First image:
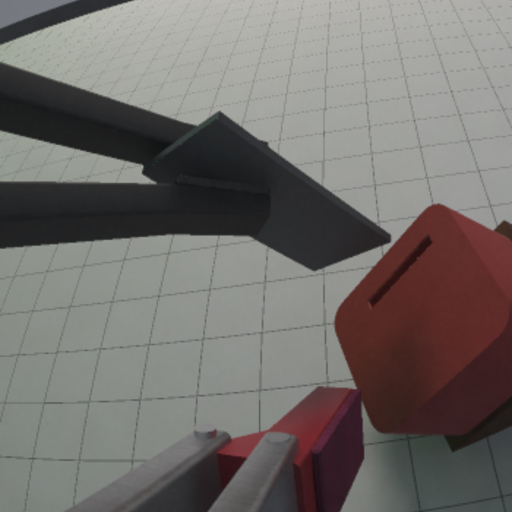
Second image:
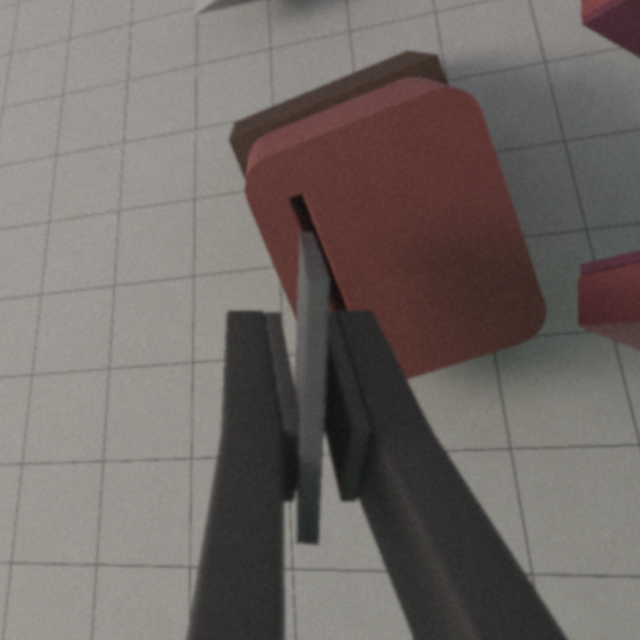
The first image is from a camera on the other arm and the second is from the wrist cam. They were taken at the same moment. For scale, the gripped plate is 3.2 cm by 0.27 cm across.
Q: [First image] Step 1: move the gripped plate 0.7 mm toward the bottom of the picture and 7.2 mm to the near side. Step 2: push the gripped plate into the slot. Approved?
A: No. Swing the gripped plate's rear end 8 deg toward the bottom of the picture and 8 deg to the far side, pivoting on its leading end. Turn it 23 deg counterclockwise, as seen from its rear end. Then make that move, and guide it straight in.

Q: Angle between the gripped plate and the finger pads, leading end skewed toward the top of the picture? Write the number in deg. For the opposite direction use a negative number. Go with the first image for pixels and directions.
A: -9
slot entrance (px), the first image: (398, 273)
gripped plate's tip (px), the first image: (351, 254)
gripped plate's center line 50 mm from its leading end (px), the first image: (235, 182)
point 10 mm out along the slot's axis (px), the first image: (376, 265)
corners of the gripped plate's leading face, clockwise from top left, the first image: (314, 264), (391, 234), (391, 242), (314, 271)
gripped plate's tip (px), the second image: (303, 306)
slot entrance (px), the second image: (321, 259)
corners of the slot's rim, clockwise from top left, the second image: (289, 198), (302, 194), (351, 318), (339, 322)
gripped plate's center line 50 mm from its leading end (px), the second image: (309, 369)
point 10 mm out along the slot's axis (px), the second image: (324, 273)
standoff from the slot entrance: 15.6 mm
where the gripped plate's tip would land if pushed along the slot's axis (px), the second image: (300, 281)
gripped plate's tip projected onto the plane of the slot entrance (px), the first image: (385, 266)

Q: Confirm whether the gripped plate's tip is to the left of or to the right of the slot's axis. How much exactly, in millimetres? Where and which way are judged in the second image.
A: left, 5.7 mm

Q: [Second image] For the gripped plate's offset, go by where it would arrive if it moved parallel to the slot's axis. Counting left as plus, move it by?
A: -5.7 mm
